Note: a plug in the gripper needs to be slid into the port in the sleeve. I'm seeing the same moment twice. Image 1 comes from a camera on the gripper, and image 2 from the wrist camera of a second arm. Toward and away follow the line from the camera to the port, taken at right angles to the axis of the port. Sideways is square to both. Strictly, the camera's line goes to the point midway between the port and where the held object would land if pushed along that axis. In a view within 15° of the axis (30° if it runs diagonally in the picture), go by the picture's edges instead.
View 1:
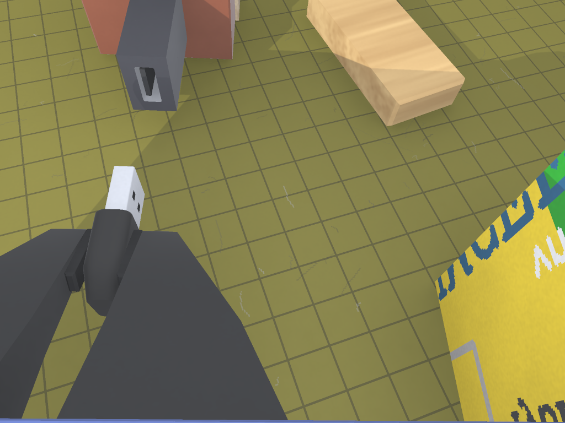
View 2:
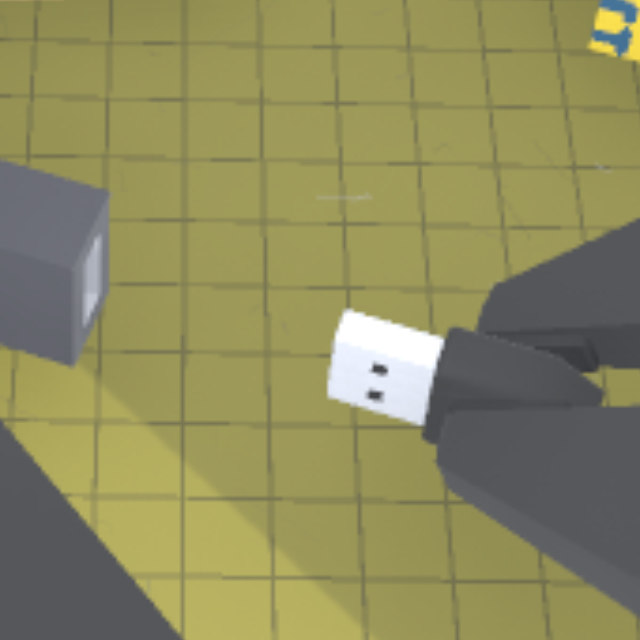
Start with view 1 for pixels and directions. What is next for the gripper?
It's lined up and straight, so push it straight in.
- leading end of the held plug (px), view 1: (130, 180)
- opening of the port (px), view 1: (148, 85)
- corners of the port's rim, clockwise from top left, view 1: (133, 66), (153, 67), (161, 101), (143, 101)
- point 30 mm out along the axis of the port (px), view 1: (130, 180)
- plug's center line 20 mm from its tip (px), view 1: (115, 259)
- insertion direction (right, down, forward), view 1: [0.00, -0.87, 0.50]
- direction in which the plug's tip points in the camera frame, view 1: [0.00, -0.87, 0.50]
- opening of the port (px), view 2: (91, 280)
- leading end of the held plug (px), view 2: (335, 353)
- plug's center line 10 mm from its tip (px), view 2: (418, 378)
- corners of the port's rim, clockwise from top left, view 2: (99, 233), (99, 296), (84, 327), (84, 264)
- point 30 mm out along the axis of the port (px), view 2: (333, 353)
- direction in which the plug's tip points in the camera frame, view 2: [-0.94, -0.27, 0.19]
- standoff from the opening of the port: 30 mm
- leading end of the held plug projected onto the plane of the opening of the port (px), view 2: (91, 279)
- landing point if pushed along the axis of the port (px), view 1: (148, 84)
